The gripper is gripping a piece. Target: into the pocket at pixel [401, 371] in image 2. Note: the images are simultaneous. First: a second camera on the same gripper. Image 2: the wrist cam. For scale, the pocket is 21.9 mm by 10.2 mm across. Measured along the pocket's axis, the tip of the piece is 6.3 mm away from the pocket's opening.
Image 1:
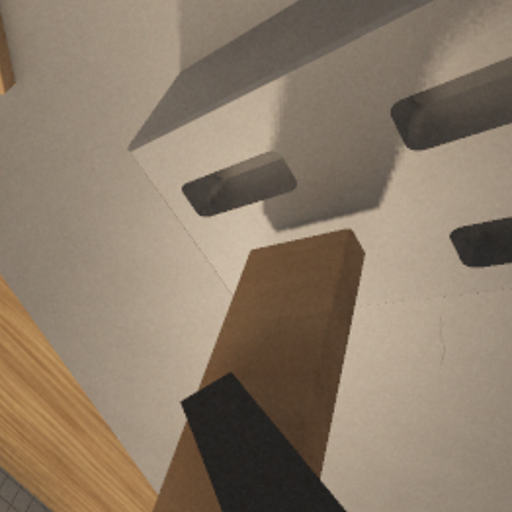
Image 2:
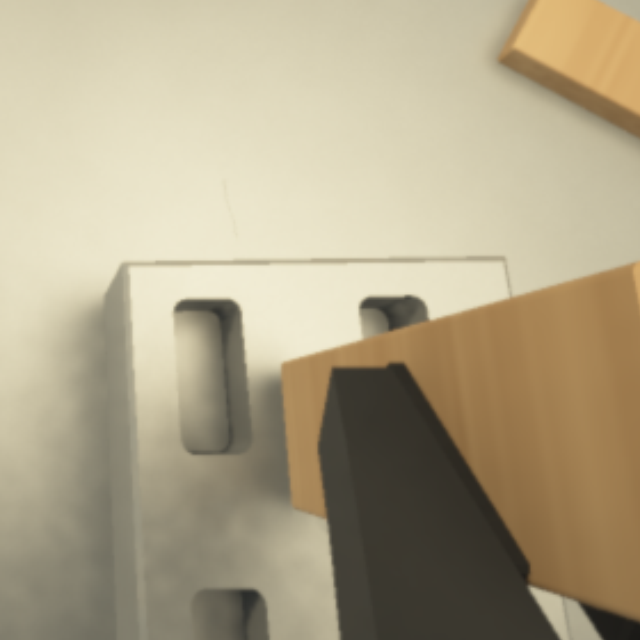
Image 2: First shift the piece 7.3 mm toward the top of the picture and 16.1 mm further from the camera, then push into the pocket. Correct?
Yes. It's already straight, so go ahead.
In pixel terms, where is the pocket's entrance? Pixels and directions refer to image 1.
(235, 187)
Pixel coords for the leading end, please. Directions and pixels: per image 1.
(304, 251)
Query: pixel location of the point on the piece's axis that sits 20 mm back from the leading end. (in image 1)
(282, 325)
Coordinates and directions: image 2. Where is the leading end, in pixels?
(312, 433)
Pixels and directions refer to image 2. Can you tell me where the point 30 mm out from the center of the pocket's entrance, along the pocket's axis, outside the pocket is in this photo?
(509, 355)
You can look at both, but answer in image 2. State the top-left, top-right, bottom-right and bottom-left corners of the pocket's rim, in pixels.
(356, 296), (425, 295), (448, 451), (376, 452)
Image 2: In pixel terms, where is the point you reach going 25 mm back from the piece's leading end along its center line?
(379, 435)
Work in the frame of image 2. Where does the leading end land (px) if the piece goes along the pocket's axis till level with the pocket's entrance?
(299, 433)
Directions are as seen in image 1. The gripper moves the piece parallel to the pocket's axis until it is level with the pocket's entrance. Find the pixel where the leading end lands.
(310, 231)
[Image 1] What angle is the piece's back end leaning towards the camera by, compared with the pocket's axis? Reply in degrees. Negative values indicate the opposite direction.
-1
